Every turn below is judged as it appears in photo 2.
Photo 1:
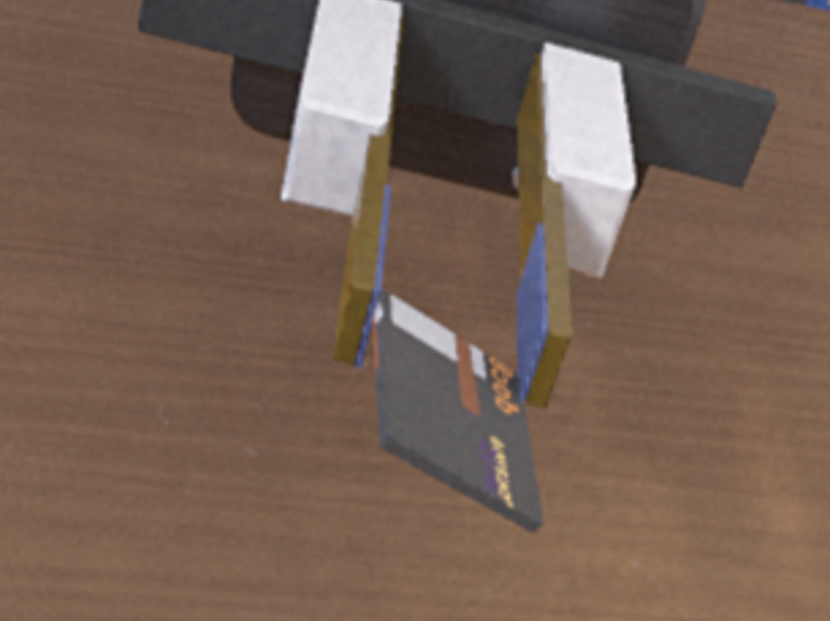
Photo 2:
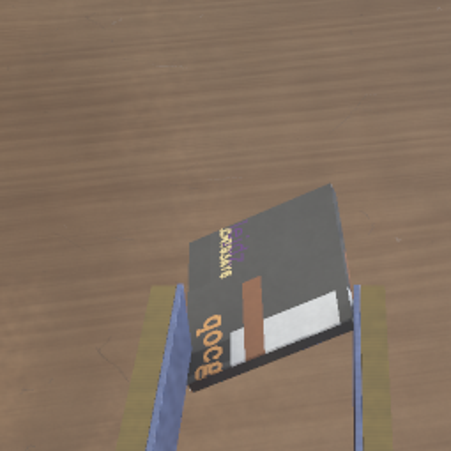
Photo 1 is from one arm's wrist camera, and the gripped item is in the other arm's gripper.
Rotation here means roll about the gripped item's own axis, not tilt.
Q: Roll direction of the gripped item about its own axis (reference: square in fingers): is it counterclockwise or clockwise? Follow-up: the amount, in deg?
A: 23° counterclockwise
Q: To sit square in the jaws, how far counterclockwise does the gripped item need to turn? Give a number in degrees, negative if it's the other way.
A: -23
